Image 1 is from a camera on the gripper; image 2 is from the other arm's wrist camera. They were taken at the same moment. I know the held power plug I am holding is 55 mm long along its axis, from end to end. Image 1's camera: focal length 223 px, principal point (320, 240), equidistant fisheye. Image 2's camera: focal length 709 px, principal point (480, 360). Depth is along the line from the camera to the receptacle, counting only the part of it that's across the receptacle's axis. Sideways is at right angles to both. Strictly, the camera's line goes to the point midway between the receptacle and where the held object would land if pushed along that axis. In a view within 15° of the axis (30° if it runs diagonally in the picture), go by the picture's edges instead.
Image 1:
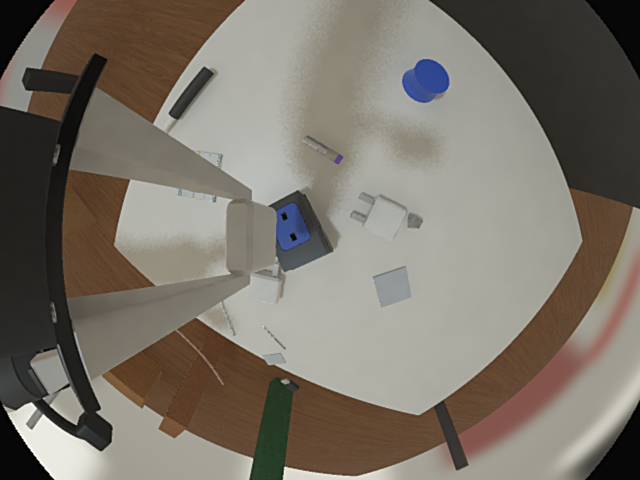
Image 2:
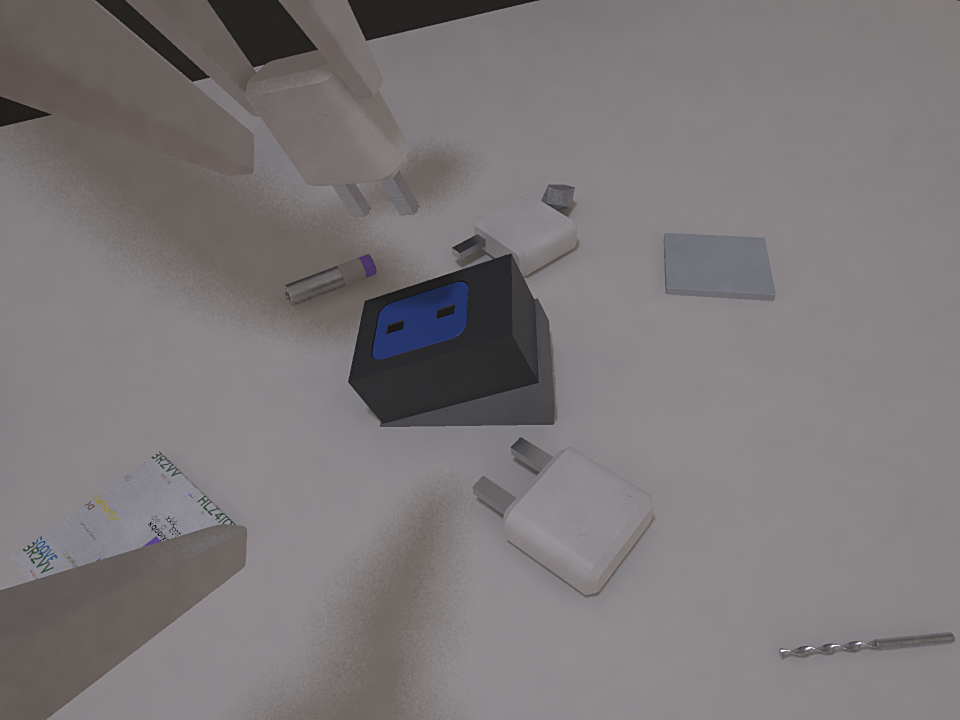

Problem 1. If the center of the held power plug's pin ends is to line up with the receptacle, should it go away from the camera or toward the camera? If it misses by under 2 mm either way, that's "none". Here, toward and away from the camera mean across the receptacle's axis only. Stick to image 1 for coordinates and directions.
Away
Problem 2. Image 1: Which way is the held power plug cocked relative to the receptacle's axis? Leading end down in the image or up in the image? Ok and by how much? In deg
0°
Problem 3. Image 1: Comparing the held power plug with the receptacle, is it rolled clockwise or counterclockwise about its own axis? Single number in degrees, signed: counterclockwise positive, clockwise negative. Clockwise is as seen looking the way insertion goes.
-26
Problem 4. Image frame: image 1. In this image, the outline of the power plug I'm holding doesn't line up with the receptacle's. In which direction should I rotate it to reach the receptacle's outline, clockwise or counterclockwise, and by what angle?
Counterclockwise, 26°.
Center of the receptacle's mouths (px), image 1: (288, 226)
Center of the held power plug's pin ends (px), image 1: (274, 237)
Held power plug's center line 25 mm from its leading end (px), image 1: (260, 237)
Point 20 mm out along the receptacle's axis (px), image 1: (281, 225)
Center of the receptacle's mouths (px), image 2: (420, 319)
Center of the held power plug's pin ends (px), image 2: (386, 213)
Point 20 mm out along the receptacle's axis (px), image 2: (395, 282)
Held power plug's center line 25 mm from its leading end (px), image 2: (347, 151)
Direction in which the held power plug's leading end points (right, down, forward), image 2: [0.40, 0.64, 0.66]
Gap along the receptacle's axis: 48.9 mm
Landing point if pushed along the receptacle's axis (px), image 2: (447, 311)
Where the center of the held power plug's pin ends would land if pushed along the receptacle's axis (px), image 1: (293, 238)
